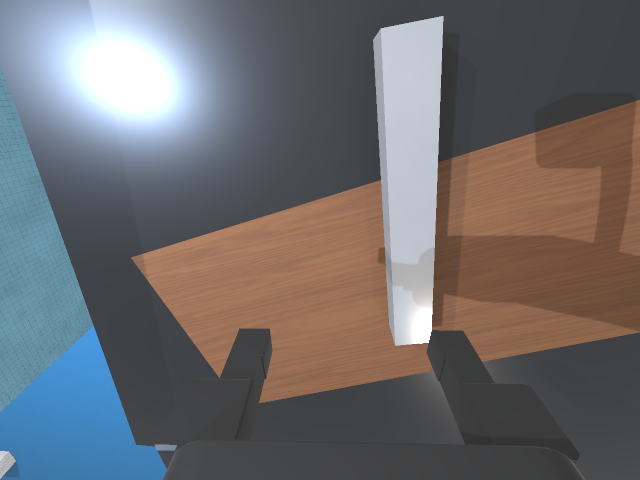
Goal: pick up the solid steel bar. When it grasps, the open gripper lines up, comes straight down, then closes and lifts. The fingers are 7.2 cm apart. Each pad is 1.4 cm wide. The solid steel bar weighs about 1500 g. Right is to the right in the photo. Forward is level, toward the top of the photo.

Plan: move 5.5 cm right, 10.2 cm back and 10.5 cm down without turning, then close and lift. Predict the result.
It slips out as the fingers close.
